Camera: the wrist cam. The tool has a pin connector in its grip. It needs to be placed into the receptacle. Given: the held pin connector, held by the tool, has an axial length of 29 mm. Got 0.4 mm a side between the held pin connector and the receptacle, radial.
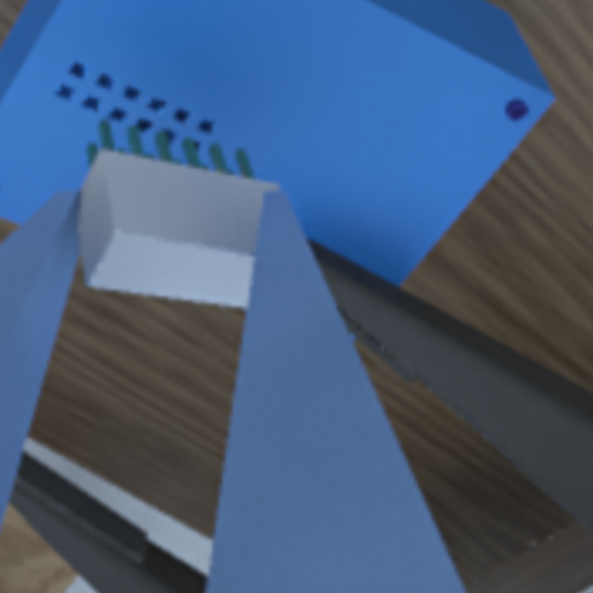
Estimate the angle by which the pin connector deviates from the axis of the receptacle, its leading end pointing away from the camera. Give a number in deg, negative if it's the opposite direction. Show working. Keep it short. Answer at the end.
Leading end at (167, 149)
20 mm back along its center line: (188, 231)
If it were straight, that would be at (167, 226)
The difference has a component of 7.0 px farther from the camera
At about 4.98 px/mm, that's 7.0 / 4.98 = 1.4 mm
Its back end leans asin(1.4 / 20) = 4° that way, so its leading end points closer to the camera
So: -4

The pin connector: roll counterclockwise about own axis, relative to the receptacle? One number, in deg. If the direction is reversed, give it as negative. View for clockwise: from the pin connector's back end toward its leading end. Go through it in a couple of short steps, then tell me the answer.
Across its leading end, its midline runs from (93, 133) to (237, 163)
Matched to the receptacle, that would run from (96, 127) to (234, 169)
So it's rolled about 6° counterclockwise
So: 6

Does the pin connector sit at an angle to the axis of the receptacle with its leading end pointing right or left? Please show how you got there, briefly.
Leading end at (167, 149)
20 mm back along its center line: (188, 231)
If it were straight, that would be at (167, 226)
The difference has a component of 21.3 px right
At about 6.49 px/mm, that's 21.3 / 6.49 = 3.3 mm
Its back end leans asin(3.3 / 20) = 9° that way, so its leading end points left
So: left

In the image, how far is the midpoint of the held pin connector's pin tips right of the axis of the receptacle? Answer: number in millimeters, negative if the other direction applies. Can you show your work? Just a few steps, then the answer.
Leading end at (167, 149), receptacle at (137, 110)
Gap along the axis ≈ 10.7 mm
Pushed straight in, it lands at (167, 113)
Its miss has a component of 30.8 px right
Scale that way ≈ 5.68 px/mm
Offset = 30.8 / 5.68 = 5.4 mm
So: 5.4

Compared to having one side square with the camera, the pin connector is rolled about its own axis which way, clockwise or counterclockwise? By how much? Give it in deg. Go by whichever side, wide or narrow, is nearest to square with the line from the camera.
clockwise, 34°

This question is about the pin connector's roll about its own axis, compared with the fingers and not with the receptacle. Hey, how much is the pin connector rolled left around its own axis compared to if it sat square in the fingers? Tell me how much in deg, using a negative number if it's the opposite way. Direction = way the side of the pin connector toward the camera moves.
-29

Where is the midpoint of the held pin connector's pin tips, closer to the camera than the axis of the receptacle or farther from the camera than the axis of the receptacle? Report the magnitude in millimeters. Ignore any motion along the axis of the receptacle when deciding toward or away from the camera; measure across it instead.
farther, 0.6 mm
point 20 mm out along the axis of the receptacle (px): (134, 180)
